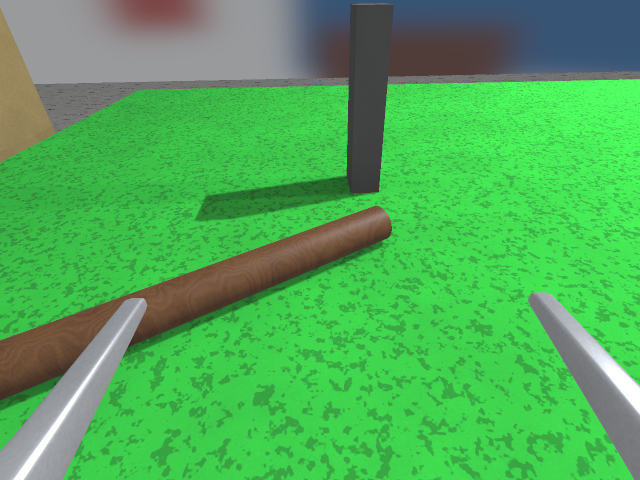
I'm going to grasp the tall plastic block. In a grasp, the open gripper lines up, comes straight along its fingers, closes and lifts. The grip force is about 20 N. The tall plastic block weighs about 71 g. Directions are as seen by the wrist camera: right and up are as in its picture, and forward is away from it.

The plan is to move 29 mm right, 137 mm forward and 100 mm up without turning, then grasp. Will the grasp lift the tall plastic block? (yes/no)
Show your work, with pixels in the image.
Open fingertips: (294, 108) and (448, 105)
Their height above the table: 64 mm
Way in: clear.
Between the pads: nothing. They close 5 mm short of it.
Answer: no

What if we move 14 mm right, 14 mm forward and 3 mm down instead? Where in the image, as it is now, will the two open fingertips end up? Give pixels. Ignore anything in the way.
(215, 304) and (547, 300)

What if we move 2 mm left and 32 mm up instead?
(137, 177) and (520, 170)

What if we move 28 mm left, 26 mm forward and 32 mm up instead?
(100, 193) and (396, 188)

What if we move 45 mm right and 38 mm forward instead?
(320, 284) and (592, 280)

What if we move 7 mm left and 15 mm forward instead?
(149, 293) and (476, 289)

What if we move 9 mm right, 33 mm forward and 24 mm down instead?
(216, 355) and (498, 352)

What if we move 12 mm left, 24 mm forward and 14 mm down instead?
(145, 332) and (448, 328)
